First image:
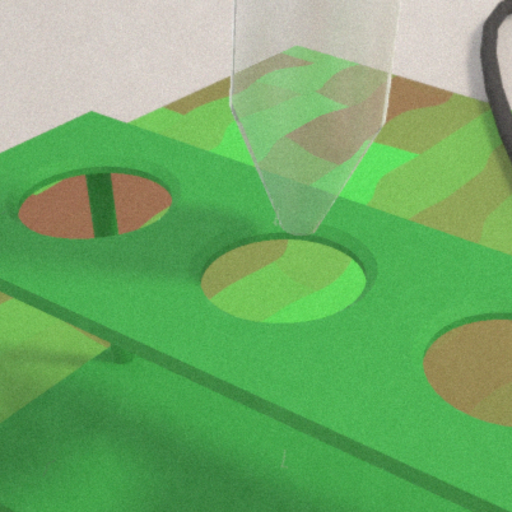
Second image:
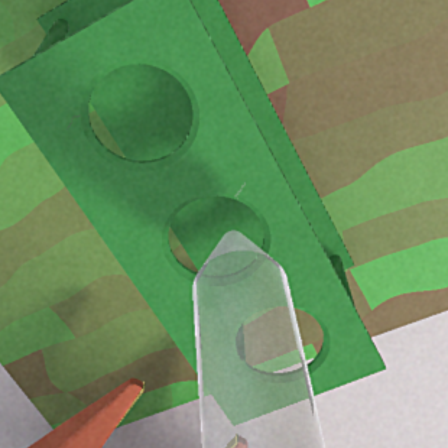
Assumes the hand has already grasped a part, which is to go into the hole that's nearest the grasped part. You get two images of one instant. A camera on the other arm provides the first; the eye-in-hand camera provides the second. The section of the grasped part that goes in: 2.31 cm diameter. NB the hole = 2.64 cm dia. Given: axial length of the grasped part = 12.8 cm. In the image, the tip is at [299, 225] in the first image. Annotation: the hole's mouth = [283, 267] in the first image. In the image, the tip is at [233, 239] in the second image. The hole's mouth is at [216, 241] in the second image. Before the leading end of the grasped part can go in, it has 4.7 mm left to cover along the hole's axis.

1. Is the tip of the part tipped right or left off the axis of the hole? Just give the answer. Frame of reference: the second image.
Left
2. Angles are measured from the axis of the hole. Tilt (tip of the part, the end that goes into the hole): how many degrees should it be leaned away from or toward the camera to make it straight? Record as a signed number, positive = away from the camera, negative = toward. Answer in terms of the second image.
4°
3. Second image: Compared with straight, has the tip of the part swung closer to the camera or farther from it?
closer
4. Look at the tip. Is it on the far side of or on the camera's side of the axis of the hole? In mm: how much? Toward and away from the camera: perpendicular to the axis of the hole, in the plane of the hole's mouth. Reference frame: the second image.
3 mm to the camera's side
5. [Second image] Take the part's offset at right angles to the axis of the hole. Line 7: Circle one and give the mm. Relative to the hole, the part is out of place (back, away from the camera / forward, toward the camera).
Forward, toward the camera, 3 mm
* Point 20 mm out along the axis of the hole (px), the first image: [281, 153]
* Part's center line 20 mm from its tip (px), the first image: [308, 112]
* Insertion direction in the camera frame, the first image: [-0.04, 0.82, 0.57]
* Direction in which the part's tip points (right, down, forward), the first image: [-0.12, 0.79, 0.60]
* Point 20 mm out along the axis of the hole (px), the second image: [217, 282]
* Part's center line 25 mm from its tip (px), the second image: [241, 300]
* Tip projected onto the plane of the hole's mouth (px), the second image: [232, 230]
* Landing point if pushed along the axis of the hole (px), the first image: [299, 250]
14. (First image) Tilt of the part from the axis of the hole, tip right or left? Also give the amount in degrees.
4° left
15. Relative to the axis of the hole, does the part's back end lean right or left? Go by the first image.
Right
